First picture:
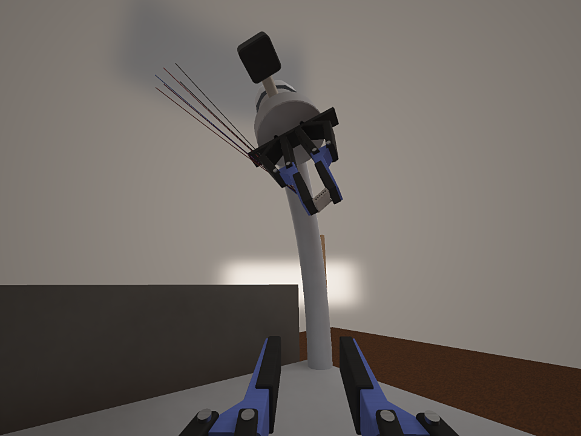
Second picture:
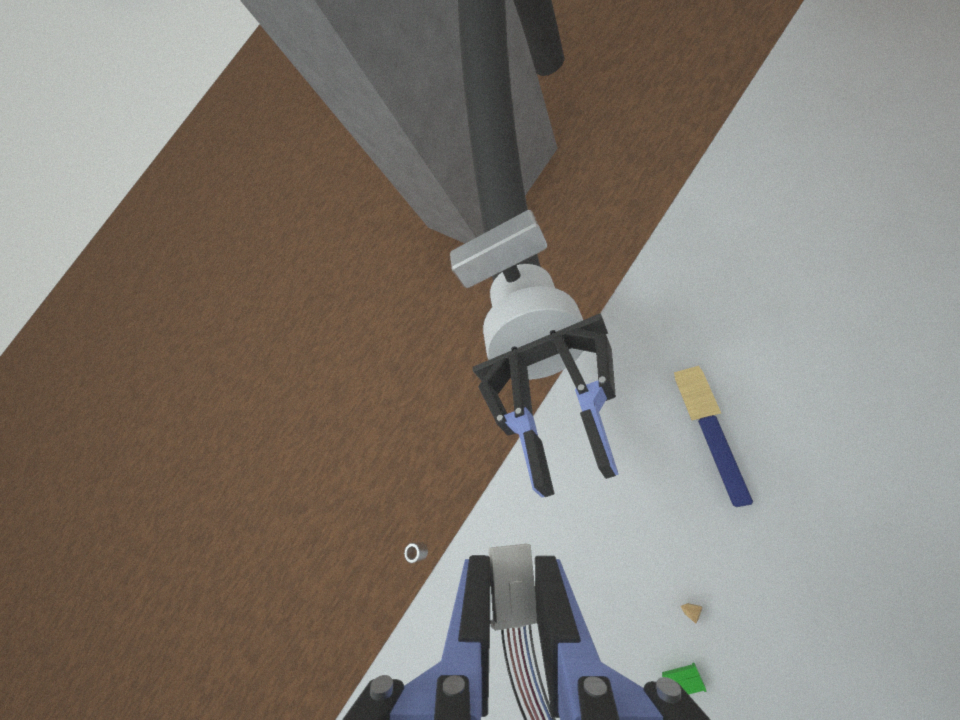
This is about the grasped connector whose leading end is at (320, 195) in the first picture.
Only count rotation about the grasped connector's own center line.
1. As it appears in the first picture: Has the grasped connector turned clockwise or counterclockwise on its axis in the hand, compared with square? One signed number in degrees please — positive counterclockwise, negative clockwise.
19
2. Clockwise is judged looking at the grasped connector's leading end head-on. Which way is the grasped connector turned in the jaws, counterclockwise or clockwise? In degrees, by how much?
Counterclockwise, 19°
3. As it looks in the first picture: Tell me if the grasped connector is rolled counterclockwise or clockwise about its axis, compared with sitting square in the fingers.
Counterclockwise
